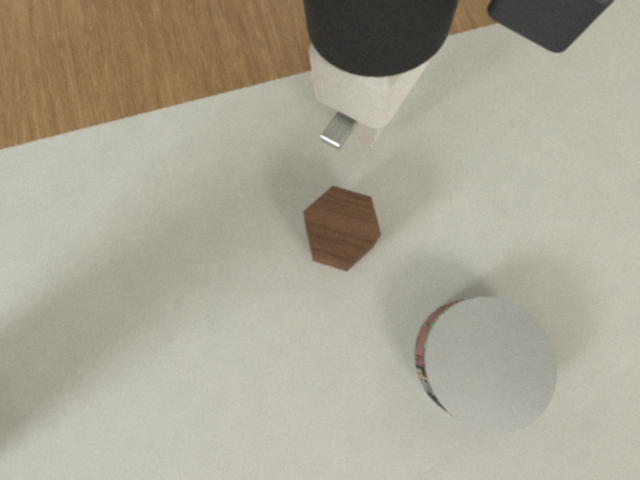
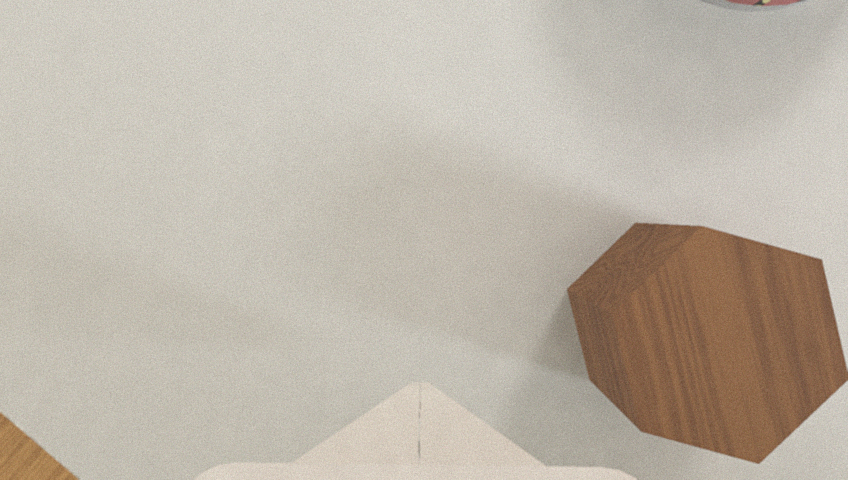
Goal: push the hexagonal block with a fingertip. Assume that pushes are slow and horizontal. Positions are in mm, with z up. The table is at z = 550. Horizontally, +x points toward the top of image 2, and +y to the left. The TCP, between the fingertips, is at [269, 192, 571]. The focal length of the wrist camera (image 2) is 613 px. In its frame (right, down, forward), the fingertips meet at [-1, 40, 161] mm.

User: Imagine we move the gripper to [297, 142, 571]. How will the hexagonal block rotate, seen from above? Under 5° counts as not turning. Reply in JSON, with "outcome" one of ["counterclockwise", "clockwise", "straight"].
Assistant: {"outcome": "clockwise"}

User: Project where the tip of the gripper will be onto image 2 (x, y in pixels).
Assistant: [609, 288]

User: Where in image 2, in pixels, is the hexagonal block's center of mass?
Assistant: [689, 328]

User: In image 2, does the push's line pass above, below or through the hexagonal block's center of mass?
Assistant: Above it

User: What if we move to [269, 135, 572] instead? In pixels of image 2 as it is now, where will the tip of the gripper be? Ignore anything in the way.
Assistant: [636, 394]
